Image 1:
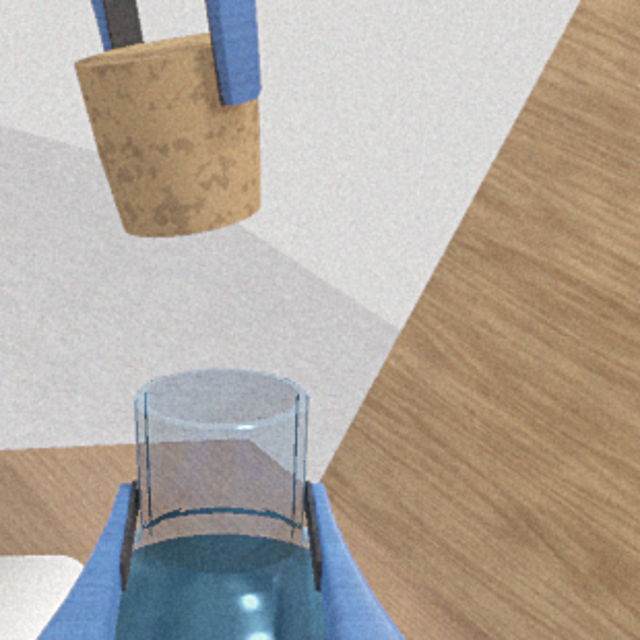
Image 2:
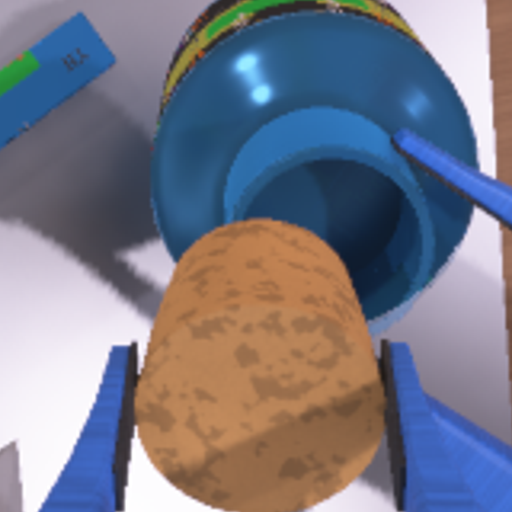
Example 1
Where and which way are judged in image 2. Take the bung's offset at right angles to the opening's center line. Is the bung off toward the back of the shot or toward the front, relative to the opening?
Toward the front
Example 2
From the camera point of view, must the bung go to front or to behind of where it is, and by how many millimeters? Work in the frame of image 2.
To behind, 3.6 mm
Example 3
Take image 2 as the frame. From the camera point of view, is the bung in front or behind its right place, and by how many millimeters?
In front, 3.6 mm
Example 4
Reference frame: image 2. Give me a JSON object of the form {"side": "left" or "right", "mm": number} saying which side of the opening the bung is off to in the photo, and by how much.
{"side": "left", "mm": 11.7}
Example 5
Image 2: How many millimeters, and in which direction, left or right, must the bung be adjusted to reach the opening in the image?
11.7 mm, right
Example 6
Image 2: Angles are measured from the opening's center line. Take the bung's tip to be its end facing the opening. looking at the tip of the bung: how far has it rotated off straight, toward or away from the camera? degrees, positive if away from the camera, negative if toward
-10°
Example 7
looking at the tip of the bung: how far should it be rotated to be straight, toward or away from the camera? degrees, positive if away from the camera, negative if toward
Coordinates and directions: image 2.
+10°
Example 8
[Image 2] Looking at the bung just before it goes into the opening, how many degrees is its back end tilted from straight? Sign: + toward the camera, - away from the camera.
-10°
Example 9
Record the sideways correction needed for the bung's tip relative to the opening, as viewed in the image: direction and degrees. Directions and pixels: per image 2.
Left, 3°
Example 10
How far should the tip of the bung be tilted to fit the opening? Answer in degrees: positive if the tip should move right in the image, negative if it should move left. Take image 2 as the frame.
-3°
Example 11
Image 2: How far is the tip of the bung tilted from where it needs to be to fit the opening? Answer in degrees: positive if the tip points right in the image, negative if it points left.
+3°
